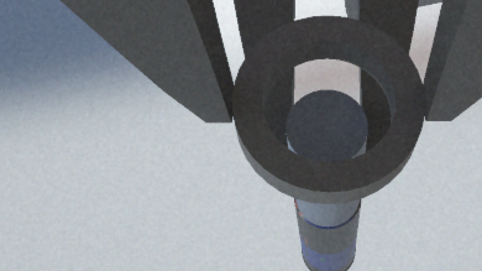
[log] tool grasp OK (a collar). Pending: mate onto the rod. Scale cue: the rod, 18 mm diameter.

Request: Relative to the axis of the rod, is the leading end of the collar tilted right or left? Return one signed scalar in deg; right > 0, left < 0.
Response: -2.2

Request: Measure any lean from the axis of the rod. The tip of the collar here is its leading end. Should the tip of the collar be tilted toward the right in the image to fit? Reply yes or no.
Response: yes

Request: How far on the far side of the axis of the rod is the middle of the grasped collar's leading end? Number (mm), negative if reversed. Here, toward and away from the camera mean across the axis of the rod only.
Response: 1.3

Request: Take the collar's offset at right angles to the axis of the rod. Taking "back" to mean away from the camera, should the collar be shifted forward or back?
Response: forward

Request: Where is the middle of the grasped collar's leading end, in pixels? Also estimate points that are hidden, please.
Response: (327,115)

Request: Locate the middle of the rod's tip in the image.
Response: (326,126)

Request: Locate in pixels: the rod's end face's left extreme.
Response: (285,127)

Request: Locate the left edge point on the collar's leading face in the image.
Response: (235,115)

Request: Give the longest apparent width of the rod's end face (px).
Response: 82

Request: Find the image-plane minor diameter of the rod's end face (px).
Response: 75

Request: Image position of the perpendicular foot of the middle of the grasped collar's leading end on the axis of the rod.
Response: (326,120)

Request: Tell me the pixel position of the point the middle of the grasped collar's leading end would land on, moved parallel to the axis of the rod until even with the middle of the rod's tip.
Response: (327,121)

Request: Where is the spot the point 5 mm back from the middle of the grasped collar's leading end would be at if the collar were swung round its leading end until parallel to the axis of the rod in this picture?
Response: (327,105)
